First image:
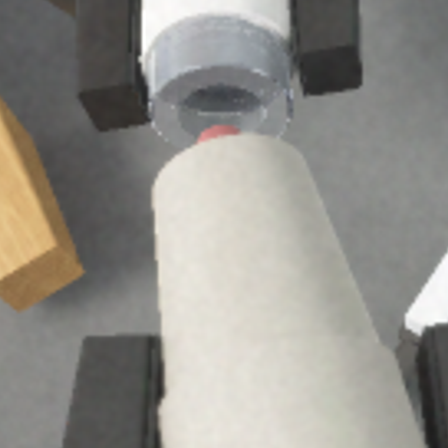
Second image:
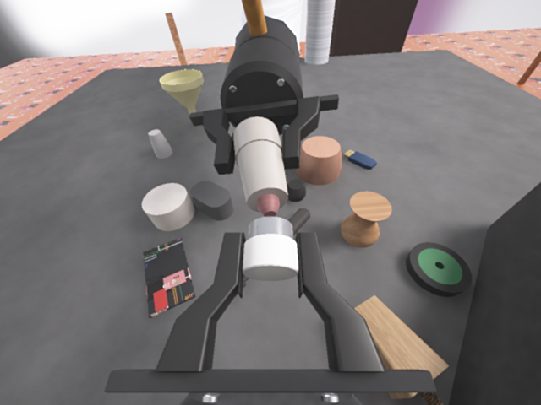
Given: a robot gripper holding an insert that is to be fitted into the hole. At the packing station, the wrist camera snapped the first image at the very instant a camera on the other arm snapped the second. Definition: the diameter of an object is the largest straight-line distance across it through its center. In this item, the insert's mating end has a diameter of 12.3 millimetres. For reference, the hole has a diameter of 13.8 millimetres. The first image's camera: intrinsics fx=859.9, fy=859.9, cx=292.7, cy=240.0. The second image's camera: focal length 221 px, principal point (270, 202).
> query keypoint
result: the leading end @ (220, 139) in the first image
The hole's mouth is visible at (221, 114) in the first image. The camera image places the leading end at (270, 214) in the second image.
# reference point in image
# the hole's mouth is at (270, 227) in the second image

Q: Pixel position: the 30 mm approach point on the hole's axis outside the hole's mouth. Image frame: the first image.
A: (226, 280)

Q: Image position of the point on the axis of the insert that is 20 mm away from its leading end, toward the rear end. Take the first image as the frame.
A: (245, 248)

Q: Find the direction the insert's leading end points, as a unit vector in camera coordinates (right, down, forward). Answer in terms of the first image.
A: [-0.22, -0.82, 0.52]

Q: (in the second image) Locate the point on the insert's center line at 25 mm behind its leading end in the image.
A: (263, 179)

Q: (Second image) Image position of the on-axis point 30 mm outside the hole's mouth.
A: (270, 181)

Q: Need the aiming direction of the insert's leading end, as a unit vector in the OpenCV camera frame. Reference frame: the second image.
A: [0.15, 0.81, -0.57]

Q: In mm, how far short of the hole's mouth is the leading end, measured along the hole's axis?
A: 6.4 mm

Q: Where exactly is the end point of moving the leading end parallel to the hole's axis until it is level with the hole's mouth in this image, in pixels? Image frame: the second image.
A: (270, 225)

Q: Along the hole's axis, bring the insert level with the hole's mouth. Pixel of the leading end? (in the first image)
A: (219, 106)

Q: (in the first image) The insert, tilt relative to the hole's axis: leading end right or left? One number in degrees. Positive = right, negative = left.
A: -9

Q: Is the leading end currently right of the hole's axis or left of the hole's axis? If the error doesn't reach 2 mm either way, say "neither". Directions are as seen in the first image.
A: neither

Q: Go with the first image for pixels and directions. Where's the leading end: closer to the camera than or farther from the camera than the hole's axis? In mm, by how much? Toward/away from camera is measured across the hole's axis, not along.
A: 1.9 mm closer

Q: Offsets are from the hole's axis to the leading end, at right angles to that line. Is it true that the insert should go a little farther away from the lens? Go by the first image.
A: Yes

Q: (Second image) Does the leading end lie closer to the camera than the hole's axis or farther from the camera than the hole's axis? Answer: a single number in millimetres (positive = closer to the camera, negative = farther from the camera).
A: 1.9

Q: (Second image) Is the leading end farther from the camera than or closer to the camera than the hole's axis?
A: Closer

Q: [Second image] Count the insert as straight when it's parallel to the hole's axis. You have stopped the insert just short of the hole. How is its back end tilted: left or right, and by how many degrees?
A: Left, 9°
